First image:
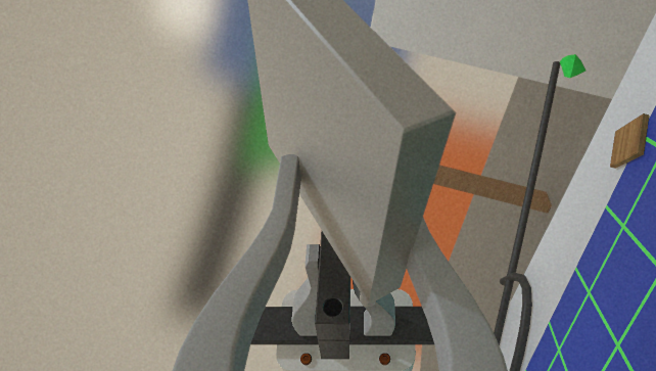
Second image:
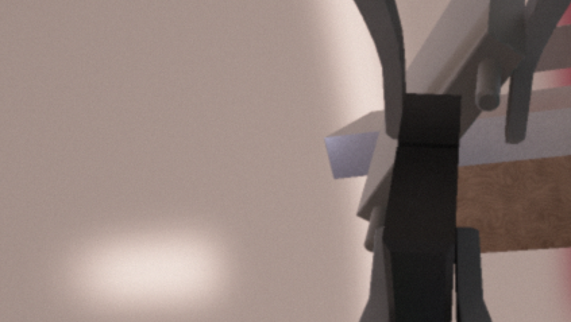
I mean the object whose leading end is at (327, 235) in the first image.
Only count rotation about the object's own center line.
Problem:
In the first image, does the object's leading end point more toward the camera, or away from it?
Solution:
away
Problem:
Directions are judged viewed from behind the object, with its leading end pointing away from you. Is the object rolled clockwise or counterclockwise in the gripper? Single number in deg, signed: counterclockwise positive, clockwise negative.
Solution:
31
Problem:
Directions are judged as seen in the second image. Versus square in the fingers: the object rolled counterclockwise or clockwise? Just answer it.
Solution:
clockwise
